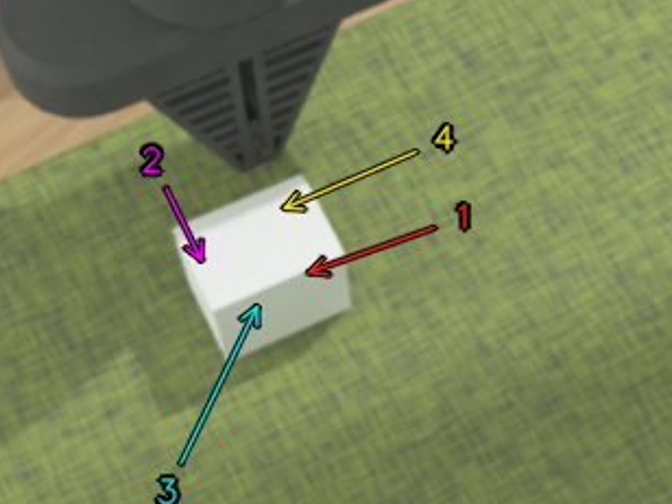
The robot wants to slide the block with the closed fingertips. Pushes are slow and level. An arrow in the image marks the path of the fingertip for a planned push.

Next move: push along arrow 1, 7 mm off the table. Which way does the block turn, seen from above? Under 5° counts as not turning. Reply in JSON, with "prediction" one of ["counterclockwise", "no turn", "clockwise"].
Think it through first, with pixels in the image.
The push goes from [434, 227] to [309, 272].
In the image, it goes mostly left.
The center of mass is at [264, 269]. Projected to the push's height, it's at [268, 286].
The push's line passes through the center of mass.
Pushing left, through the center of mass, slides it with almost no turn.
Answer: {"prediction": "no turn"}
